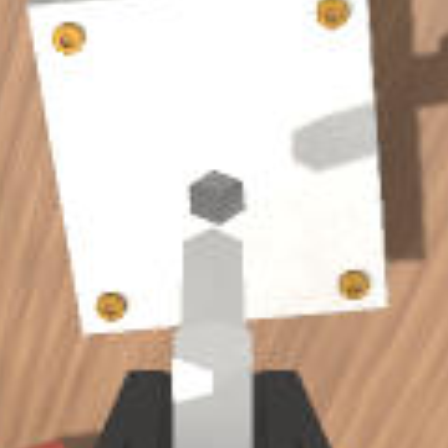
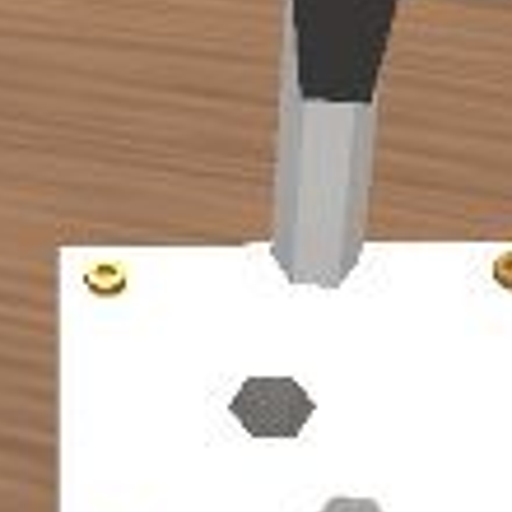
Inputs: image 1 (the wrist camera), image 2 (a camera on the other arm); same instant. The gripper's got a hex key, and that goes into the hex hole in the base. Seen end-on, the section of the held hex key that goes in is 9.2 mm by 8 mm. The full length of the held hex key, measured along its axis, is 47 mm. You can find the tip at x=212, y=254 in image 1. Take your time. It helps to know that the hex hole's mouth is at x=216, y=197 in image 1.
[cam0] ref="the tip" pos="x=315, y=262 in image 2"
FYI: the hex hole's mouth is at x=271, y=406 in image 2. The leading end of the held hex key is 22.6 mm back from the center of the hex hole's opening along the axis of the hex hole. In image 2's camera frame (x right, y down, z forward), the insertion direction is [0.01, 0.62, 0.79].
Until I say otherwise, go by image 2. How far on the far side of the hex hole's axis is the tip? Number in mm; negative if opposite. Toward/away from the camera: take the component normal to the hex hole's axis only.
0.6
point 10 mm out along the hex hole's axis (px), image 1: x=216, y=229
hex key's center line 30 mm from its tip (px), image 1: x=212, y=390
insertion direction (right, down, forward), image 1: [0.00, -0.34, 0.94]
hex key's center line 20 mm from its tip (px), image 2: x=327, y=118
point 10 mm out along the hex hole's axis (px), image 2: x=276, y=345
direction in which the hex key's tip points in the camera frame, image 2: [0.02, 0.61, 0.79]
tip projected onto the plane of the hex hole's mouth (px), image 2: x=302, y=404
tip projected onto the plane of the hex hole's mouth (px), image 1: x=213, y=178
